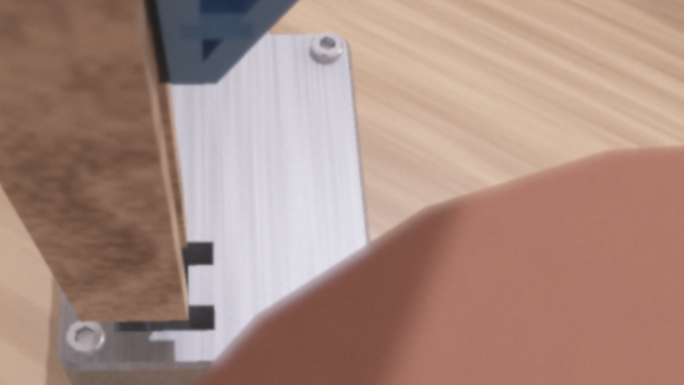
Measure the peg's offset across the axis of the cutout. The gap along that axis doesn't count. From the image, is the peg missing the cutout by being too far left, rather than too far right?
Yes
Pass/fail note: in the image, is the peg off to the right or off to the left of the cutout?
Off to the left
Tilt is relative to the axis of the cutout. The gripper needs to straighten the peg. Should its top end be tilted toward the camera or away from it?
away
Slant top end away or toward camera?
away
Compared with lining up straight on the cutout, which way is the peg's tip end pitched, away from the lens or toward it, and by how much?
Away from the lens, 6°
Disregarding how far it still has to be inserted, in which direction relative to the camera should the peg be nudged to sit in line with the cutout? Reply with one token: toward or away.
away
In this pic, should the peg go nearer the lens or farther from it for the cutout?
Farther
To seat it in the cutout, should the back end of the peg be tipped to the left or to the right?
right
